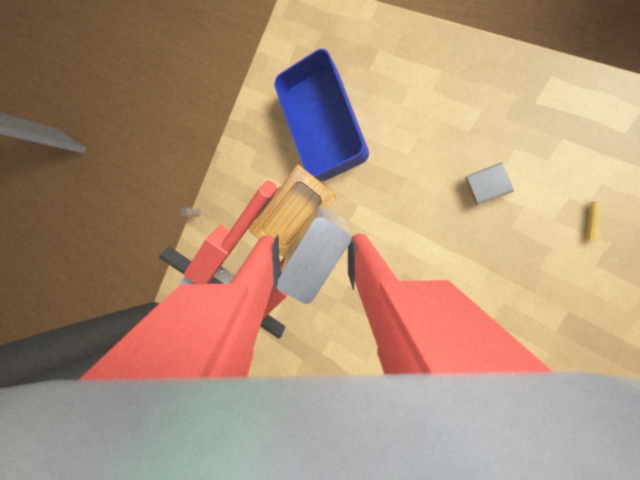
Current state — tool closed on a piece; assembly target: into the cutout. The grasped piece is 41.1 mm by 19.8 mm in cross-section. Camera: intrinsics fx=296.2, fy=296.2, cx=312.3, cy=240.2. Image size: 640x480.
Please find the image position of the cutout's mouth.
(291, 215)

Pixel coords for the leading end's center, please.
(314, 240)

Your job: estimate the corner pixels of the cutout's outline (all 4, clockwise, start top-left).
(298, 180), (323, 200), (284, 249), (259, 230)

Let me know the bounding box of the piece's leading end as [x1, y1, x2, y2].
[283, 203, 346, 275]

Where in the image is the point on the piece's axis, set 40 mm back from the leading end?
(313, 260)

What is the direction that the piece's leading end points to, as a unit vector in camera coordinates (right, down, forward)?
[0.02, -0.24, 0.97]

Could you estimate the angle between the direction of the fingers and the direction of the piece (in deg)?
2°

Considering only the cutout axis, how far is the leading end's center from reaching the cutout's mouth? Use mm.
Hard to tell when looking along the axis: about 11 to 32 mm. A side view would help.

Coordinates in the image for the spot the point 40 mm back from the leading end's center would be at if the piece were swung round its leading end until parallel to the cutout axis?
(315, 262)

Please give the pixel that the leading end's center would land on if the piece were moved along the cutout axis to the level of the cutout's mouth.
(313, 232)

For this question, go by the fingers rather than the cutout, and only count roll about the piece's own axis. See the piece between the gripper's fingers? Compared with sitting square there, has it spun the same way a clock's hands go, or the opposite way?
It has spun the same way as a clock's hands, by 32°.

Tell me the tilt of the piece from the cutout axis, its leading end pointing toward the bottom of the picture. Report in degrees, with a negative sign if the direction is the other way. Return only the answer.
+1

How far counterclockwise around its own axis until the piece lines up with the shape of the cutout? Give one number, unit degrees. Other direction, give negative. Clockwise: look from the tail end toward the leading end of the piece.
-8

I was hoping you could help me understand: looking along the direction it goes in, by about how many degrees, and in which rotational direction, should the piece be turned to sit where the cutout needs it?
8° clockwise

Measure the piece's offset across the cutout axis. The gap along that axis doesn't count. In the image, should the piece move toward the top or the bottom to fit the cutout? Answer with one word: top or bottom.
top

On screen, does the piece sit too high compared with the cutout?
No
